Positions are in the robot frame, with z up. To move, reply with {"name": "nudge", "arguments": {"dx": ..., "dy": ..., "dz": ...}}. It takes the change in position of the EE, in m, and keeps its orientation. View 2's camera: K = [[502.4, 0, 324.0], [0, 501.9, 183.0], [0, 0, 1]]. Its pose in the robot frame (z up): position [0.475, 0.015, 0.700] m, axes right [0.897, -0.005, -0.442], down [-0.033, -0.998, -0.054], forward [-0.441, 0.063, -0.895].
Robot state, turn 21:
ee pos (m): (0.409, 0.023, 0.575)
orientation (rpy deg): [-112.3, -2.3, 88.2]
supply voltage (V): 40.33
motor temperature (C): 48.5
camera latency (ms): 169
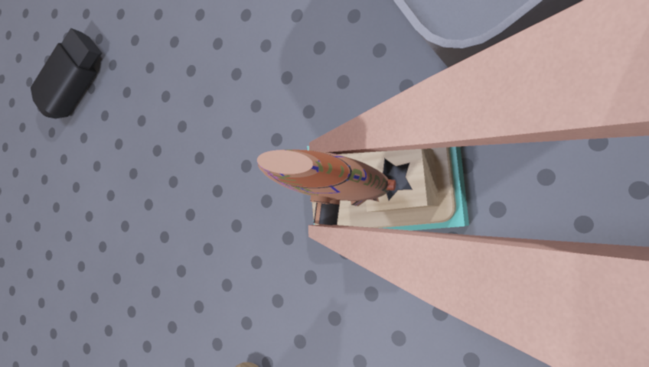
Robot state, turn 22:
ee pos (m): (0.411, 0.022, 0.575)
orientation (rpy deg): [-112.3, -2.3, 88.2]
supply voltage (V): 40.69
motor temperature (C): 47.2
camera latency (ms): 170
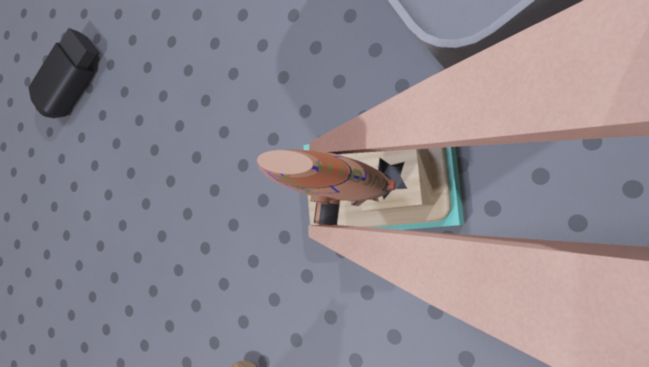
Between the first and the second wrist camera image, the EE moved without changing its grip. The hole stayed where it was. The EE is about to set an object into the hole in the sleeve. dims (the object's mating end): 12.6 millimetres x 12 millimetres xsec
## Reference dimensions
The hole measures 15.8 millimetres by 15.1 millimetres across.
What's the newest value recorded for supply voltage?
40.69 V

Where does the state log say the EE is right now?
(0.411, 0.022, 0.575)
